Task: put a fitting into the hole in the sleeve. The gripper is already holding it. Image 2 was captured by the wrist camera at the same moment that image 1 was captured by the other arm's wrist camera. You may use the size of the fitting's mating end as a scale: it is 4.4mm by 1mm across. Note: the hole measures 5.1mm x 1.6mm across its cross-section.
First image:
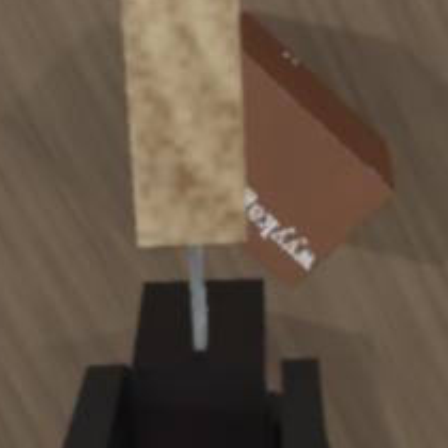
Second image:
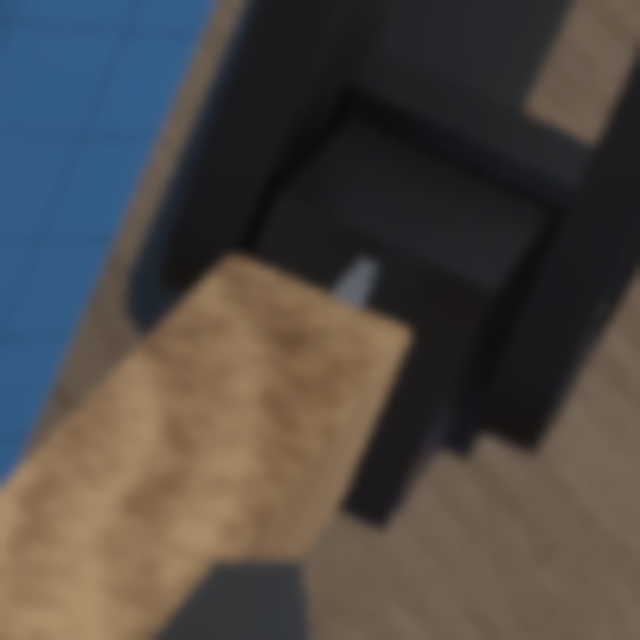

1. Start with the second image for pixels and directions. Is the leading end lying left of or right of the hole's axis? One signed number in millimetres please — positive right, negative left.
2.0
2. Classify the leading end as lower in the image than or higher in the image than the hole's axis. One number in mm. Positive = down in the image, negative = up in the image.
-4.5
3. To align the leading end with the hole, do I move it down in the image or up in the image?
Down
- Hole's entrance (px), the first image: (200, 320)
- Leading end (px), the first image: (200, 337)
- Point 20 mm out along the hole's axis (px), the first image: (190, 138)
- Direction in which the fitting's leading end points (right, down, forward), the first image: [0.03, 0.95, 0.32]
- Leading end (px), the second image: (356, 295)
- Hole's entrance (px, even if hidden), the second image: (332, 365)
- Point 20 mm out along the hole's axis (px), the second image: (214, 510)
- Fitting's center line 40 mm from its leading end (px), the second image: (91, 609)
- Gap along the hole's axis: 1.2 mm
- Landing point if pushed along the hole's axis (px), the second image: (362, 288)
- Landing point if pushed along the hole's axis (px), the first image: (201, 348)
